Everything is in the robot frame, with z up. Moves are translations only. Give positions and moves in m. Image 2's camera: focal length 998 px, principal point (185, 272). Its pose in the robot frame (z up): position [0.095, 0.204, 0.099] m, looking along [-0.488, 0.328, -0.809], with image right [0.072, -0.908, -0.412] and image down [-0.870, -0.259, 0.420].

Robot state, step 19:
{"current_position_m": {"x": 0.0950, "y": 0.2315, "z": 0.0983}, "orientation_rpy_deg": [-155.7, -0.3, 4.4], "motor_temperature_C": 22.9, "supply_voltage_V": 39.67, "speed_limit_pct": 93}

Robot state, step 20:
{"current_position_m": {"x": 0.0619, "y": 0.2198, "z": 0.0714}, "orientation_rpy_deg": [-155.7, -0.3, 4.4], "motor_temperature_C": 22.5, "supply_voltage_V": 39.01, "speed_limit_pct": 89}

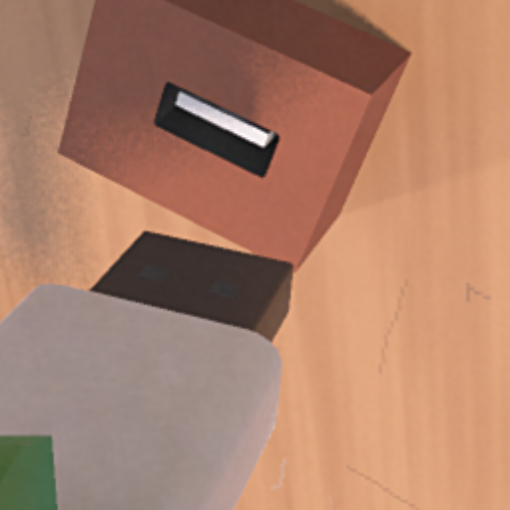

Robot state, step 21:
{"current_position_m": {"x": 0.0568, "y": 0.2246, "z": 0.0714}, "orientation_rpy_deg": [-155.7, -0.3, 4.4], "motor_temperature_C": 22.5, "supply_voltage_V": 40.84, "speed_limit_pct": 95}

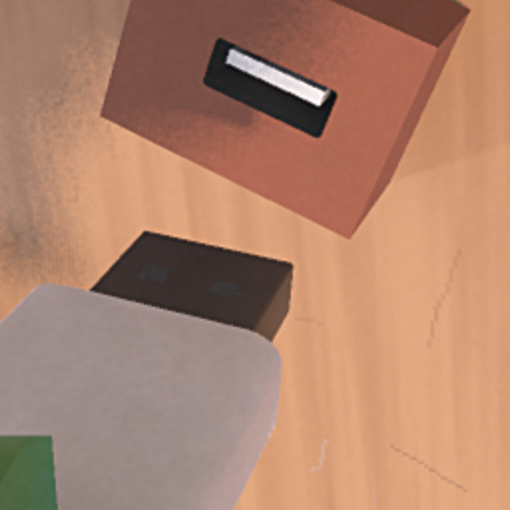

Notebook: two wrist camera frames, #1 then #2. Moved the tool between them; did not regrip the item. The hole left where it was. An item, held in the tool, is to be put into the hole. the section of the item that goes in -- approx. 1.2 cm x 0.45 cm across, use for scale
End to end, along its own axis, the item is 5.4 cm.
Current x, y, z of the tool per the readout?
{"x": 0.0568, "y": 0.2246, "z": 0.0714}
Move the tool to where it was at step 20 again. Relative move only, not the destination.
{"x": 0.0051, "y": -0.0048, "z": 0.0000}
